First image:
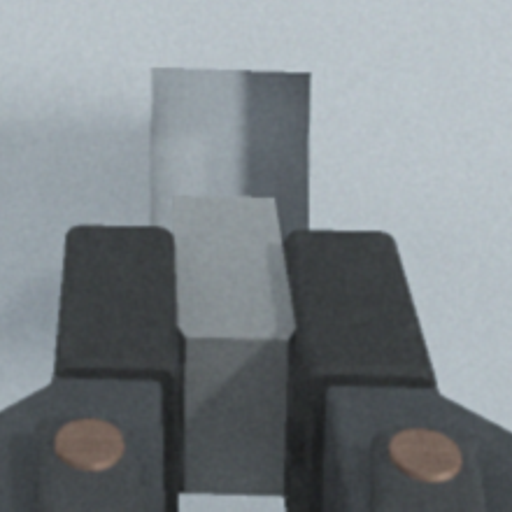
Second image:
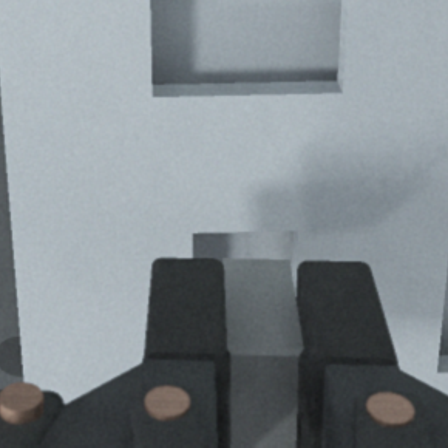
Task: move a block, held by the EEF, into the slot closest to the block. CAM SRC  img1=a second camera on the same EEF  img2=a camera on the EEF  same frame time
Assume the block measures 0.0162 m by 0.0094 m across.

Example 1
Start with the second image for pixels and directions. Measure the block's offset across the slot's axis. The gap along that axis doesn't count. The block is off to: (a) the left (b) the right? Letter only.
b

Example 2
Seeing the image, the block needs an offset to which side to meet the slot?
The left

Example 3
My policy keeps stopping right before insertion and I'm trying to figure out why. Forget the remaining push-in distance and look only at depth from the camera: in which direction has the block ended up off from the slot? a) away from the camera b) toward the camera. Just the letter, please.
b

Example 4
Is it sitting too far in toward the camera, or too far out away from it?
Too far in toward the camera

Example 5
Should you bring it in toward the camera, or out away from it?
Out away from it

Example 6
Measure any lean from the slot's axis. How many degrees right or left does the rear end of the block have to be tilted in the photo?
3° right.

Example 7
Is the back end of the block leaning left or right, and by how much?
Left, 3°

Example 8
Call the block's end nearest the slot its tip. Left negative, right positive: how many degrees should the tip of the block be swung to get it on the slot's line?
-3°

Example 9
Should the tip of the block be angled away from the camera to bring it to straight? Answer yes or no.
no
